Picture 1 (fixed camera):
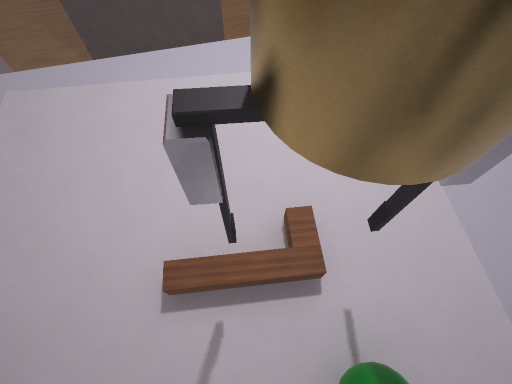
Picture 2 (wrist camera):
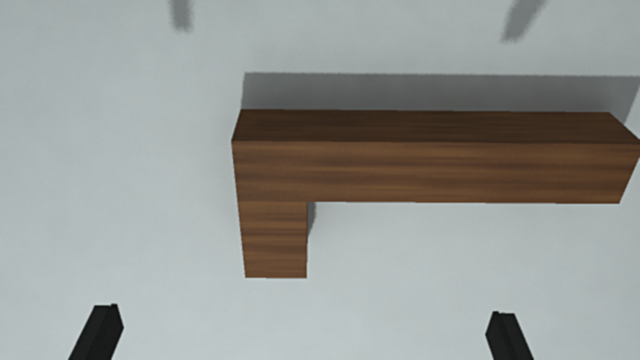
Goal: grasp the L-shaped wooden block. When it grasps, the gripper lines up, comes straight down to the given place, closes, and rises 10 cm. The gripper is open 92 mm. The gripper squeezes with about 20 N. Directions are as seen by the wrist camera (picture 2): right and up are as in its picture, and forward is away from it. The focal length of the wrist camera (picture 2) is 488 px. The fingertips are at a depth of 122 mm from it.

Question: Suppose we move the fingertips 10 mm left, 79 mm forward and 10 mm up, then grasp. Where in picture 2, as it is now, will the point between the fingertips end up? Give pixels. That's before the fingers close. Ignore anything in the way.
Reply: [287, 239]

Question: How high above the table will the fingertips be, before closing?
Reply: 11 mm

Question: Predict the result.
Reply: It's held firmly, and lifts cleanly.

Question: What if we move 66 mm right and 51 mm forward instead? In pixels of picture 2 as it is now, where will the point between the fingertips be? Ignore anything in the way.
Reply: [496, 277]

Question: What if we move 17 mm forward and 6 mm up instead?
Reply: [307, 281]

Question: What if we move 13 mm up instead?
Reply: [306, 265]
